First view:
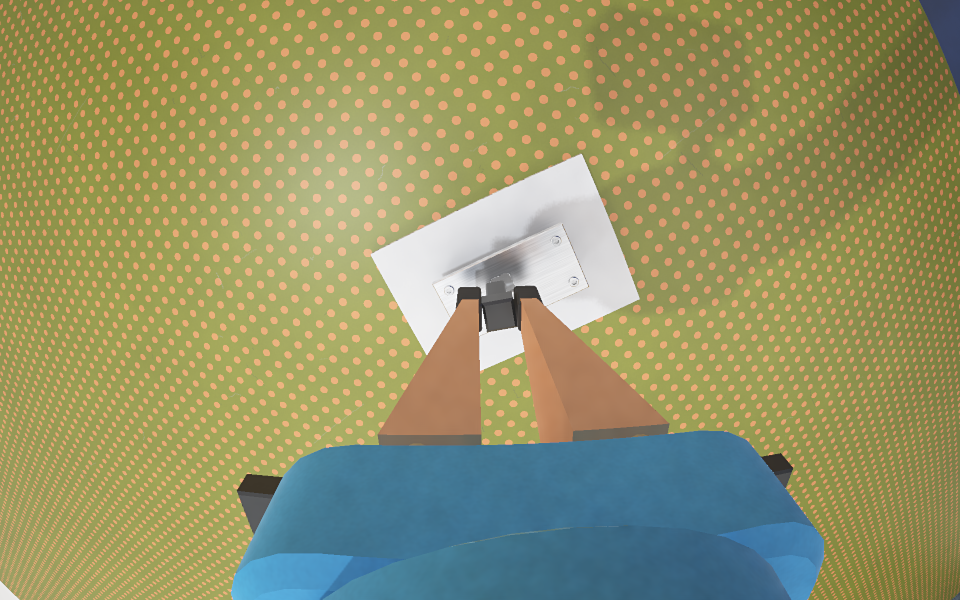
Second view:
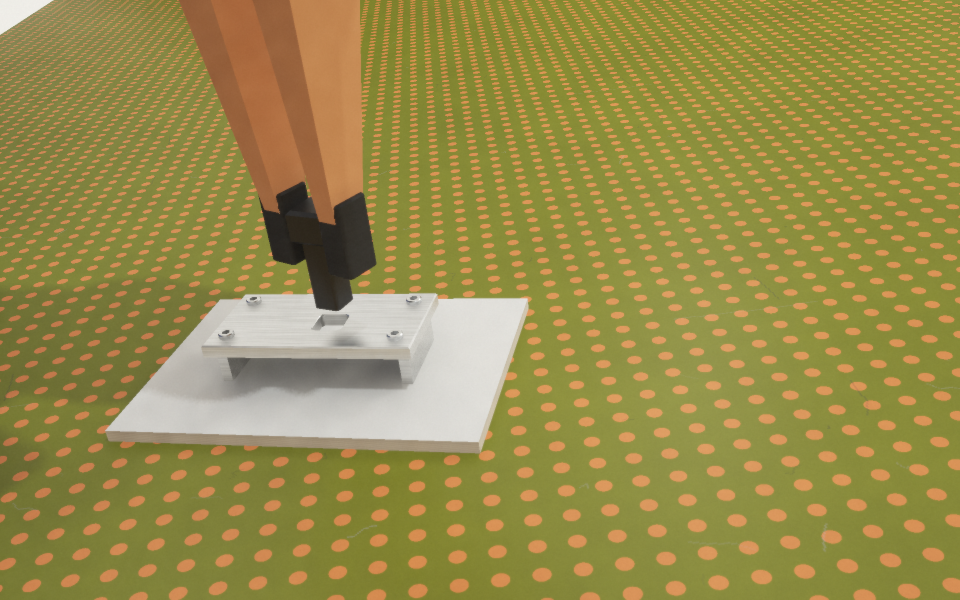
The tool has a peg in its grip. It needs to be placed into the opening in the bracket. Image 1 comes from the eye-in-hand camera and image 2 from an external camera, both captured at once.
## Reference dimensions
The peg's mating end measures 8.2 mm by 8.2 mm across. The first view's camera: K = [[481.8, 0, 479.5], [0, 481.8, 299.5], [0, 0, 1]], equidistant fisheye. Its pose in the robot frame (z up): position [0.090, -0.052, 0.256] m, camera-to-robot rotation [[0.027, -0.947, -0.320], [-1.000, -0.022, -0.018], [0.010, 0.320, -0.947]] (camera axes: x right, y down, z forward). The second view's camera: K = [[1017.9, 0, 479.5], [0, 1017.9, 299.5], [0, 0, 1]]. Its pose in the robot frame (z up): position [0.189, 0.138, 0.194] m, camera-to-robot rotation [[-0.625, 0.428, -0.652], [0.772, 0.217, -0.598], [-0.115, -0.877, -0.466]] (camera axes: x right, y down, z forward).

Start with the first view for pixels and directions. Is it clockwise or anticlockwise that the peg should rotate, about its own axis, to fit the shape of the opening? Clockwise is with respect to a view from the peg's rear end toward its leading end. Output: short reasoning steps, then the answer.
Across its leading end, its midline runs from (486, 292) to (506, 289)
Matched to the opening, that would run from (487, 295) to (505, 286)
So it's rolled about 15° clockwise
Final answer: Anticlockwise

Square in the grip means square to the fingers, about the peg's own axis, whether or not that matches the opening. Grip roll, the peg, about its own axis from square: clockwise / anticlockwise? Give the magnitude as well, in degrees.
9° anticlockwise

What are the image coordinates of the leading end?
(496, 291)

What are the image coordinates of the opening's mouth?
(503, 285)

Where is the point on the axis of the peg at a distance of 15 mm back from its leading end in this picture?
(498, 302)

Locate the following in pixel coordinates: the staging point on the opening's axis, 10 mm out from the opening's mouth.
(504, 292)

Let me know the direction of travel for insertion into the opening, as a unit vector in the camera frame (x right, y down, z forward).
[-0.01, -0.32, 0.95]

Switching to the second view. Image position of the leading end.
(334, 302)

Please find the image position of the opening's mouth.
(330, 322)

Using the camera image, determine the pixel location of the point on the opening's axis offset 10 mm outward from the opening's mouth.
(323, 290)

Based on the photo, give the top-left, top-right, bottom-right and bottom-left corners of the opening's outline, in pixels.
(321, 314), (350, 314), (340, 330), (310, 329)

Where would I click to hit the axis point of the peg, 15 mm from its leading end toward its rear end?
(324, 254)

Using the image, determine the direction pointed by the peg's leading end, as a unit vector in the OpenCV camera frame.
[0.11, 0.88, 0.47]

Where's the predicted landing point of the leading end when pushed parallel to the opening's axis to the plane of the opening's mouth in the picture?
(339, 323)

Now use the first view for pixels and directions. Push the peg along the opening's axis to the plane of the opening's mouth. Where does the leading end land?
(495, 286)

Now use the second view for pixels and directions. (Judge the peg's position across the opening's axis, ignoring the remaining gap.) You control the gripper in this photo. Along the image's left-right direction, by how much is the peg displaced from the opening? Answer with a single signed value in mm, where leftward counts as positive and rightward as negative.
-2.3 mm

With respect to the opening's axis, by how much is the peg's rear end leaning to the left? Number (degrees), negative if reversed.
0
